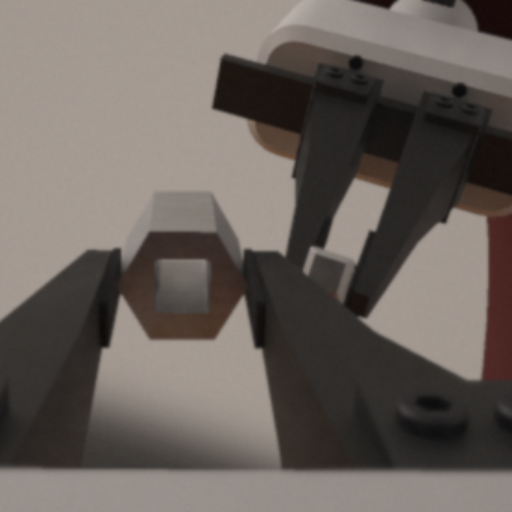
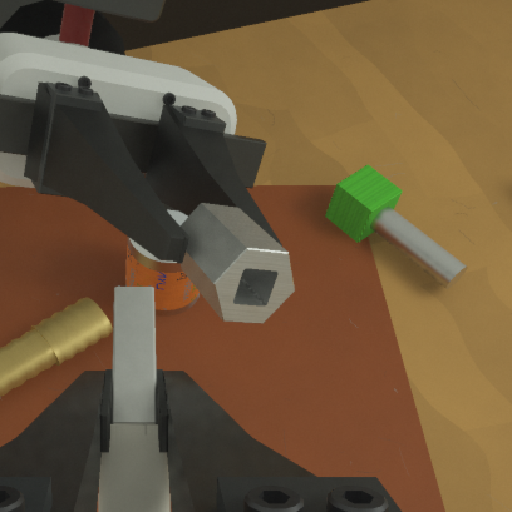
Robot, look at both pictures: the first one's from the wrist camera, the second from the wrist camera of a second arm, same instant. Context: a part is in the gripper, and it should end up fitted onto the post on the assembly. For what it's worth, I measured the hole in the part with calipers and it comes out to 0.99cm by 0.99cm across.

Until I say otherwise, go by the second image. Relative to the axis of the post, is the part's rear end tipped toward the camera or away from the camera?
away
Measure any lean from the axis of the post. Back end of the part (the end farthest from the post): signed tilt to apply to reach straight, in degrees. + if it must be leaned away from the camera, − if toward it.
-16.0°
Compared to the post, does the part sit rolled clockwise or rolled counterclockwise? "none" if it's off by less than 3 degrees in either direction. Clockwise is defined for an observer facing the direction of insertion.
counterclockwise
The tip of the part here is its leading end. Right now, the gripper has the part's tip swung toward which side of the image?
Right
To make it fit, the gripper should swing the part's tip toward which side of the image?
Left
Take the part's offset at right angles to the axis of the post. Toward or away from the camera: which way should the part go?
Toward the camera
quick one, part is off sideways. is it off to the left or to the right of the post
to the right
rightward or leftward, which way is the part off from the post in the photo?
rightward
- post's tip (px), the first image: (325, 273)
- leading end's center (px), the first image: (182, 238)
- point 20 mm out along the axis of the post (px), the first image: (322, 267)
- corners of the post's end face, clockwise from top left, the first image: (313, 250), (349, 261), (338, 297), (301, 285)
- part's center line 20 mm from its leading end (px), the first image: (182, 268)
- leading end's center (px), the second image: (255, 287)
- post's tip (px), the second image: (134, 296)
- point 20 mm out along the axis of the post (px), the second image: (134, 239)
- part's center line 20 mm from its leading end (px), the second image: (224, 254)
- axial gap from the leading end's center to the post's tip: 0.52 cm
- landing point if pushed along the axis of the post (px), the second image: (257, 303)
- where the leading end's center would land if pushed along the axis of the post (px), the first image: (187, 240)
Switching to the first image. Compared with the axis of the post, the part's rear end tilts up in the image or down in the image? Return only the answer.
down
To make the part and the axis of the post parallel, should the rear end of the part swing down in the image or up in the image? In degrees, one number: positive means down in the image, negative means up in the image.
-22.0
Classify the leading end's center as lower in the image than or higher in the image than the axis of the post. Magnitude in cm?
0.75 cm higher
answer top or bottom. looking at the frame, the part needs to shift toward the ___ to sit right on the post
bottom
